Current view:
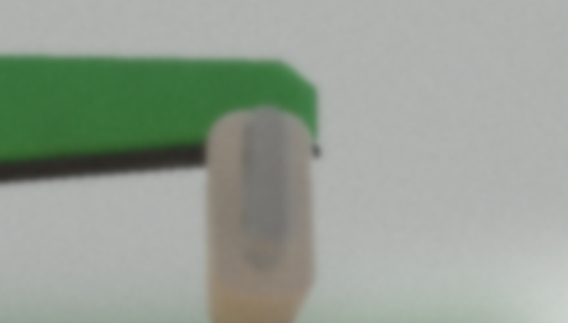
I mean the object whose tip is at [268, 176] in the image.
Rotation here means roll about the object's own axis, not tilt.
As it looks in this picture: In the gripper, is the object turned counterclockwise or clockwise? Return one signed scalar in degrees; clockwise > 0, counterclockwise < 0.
-2
